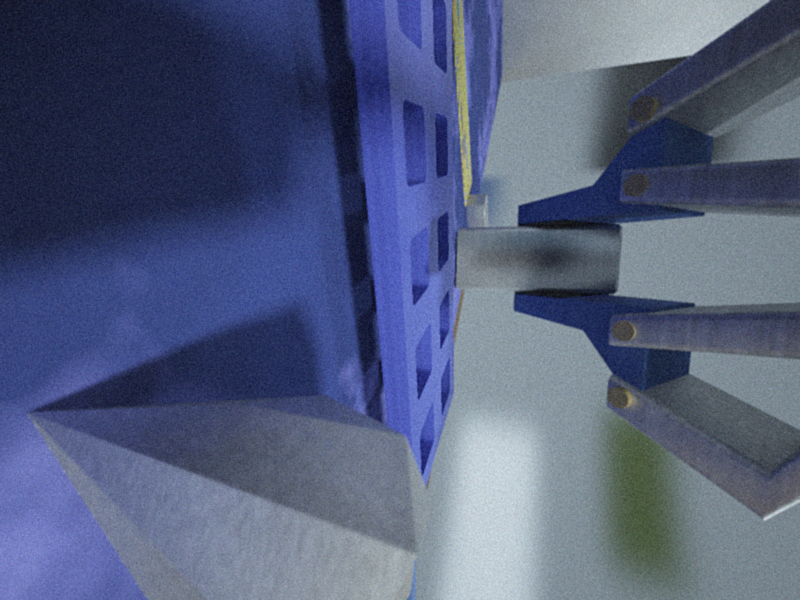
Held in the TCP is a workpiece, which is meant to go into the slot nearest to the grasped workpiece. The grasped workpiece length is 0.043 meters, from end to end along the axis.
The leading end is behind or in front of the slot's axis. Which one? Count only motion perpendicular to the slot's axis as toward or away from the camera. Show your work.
Leading end at (458, 258), slot at (420, 265)
Gap along the axis ≈ 10.3 mm
Pushed straight in, it lands at (428, 258)
Its miss has a component of 7.1 px away from the viewer
Scale that way ≈ 0.78 px/mm
Offset = 7.1 / 0.78 = 9.1 mm
=> behind
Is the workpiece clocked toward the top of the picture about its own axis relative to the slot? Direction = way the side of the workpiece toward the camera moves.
yes
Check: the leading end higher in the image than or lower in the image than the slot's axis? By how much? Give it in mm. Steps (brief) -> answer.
Leading end at (458, 258), slot at (420, 265)
Gap along the axis ≈ 10.3 mm
Pushed straight in, it lands at (428, 258)
Its miss has a component of 7.3 px toward the top of the picture
Scale that way ≈ 3.09 px/mm
Offset = 7.3 / 3.09 = 2.4 mm
=> higher, 2.4 mm
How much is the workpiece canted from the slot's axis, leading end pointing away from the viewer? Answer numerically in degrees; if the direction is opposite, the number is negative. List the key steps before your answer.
If it were straight, the workpiece would be seen about 81° from end-on
It's seen about 82° from end-on
Its back end leans 82 - 81 = 1° away from the viewer, so its leading end points toward the viewer
=> -1
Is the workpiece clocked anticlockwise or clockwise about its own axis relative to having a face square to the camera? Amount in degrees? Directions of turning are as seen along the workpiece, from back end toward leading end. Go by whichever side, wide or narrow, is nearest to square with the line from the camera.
0°
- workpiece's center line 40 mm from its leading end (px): (597, 259)
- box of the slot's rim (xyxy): [409, 225, 429, 308]
